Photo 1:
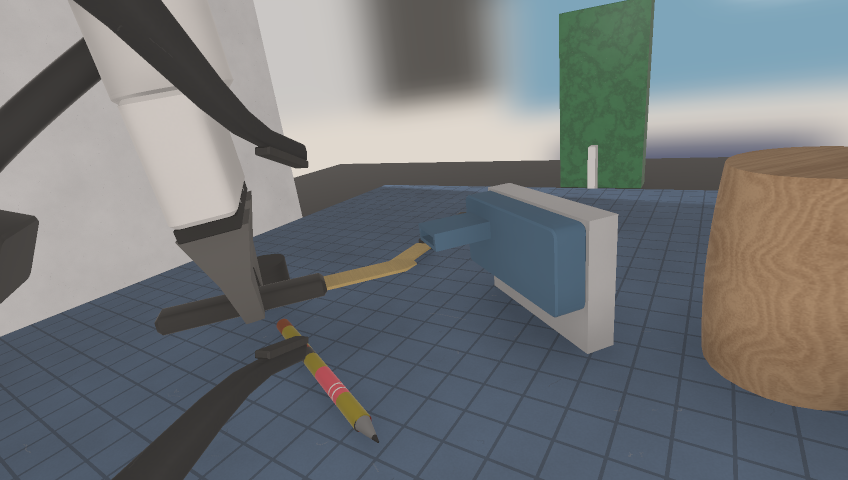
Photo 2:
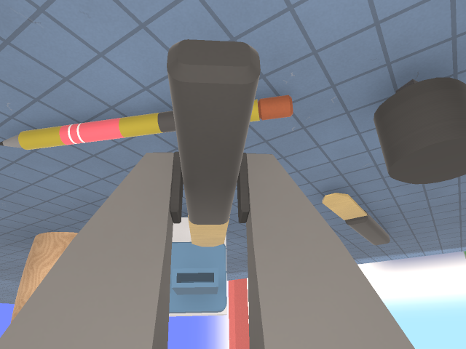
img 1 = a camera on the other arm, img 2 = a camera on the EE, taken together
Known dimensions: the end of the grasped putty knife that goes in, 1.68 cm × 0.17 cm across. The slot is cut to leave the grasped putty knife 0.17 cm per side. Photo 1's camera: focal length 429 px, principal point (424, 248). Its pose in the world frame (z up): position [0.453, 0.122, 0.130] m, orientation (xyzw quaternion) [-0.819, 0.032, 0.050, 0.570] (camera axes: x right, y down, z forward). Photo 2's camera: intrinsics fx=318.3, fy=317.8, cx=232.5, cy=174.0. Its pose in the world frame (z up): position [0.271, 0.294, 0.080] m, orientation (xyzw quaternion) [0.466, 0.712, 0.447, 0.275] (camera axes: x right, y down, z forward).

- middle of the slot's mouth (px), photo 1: (426, 237)
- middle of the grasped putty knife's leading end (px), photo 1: (414, 261)
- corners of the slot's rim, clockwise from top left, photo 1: (420, 228), (432, 237), (434, 246), (421, 236)
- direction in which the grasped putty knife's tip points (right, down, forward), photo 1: [0.94, -0.22, 0.28]
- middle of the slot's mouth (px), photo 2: (195, 277)
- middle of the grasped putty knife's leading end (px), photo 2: (207, 245)
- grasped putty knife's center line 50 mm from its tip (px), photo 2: (208, 216)
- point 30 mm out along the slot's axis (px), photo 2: (192, 267)
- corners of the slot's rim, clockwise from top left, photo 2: (176, 273), (214, 272), (214, 282), (176, 282)
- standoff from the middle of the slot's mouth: 7.1 mm
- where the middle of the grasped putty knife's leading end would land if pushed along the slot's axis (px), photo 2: (207, 249)
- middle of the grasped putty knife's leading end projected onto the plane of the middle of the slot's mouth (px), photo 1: (426, 259)

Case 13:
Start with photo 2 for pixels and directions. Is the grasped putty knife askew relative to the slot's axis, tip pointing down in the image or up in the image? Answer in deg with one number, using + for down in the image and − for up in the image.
0

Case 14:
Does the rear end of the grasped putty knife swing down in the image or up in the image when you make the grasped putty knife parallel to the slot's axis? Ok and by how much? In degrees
0 deg

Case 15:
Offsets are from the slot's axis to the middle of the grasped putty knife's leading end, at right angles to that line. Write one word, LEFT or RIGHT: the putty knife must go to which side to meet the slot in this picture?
LEFT

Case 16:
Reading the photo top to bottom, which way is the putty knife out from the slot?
Toward the top

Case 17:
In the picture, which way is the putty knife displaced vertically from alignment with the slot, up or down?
Up

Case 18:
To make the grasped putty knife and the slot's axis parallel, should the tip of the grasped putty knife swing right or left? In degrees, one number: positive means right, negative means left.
1
